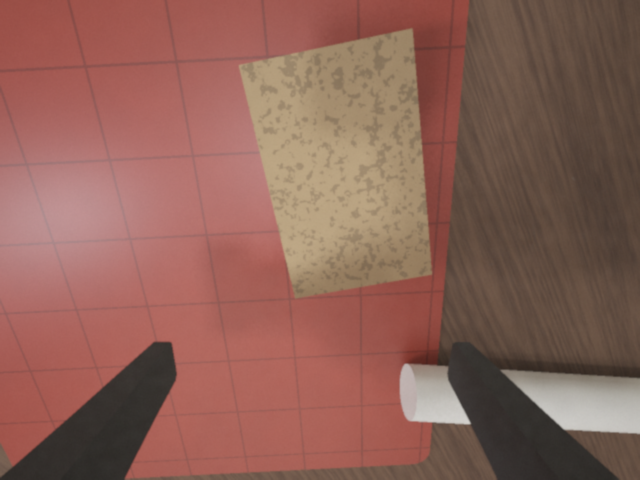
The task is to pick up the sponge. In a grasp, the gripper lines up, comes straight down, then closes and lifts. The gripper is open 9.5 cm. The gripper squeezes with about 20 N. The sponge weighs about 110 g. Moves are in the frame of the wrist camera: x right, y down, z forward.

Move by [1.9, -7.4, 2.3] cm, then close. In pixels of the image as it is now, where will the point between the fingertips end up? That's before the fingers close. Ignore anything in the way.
[358, 161]

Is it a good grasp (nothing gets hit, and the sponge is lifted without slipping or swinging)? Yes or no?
Yes
